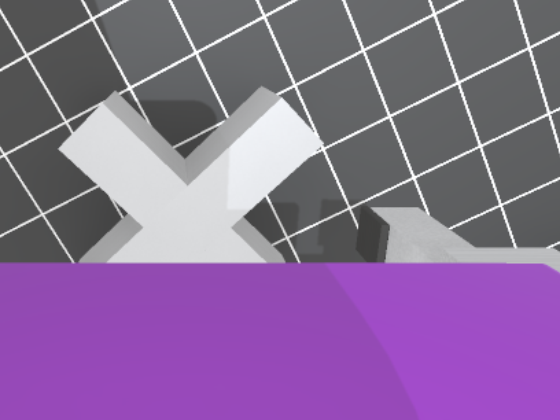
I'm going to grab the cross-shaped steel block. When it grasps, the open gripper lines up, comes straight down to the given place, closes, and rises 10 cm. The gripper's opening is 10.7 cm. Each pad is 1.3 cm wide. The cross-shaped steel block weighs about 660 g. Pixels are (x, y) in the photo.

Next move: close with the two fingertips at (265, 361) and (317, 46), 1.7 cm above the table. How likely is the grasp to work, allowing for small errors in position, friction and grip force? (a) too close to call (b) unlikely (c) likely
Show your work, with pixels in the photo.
Way in: clear.
The fingers overlap it by 1.4 cm from their tips.
They meet a corner or a slope.
That's too steep for friction to hold.
Answer: b
